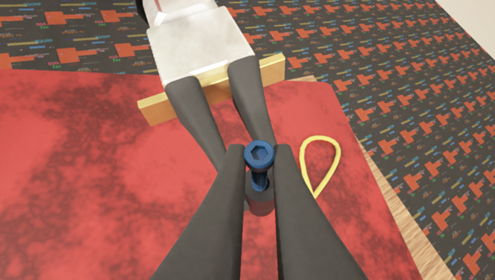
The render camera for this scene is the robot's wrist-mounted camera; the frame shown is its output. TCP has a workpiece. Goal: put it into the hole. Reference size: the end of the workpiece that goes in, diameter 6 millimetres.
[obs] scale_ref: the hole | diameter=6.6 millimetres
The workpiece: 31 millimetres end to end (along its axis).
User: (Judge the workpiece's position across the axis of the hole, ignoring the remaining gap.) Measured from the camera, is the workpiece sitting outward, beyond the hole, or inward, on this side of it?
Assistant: Inward
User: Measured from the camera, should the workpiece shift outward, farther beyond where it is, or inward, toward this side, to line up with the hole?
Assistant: Outward
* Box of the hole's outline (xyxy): [253, 175, 269, 190]
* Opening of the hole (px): (261, 182)
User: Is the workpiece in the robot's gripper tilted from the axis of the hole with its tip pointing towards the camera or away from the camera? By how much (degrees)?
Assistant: Towards, 2°
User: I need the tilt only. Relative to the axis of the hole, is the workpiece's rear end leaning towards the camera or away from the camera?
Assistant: Away
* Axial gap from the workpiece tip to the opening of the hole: 1.9 mm
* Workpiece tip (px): (259, 184)
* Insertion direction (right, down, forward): [0.03, 0.42, 0.91]
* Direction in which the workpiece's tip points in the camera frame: [0.04, 0.45, 0.89]
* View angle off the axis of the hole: 16°
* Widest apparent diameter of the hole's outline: 16 px
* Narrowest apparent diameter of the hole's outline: 15 px
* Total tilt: 2°
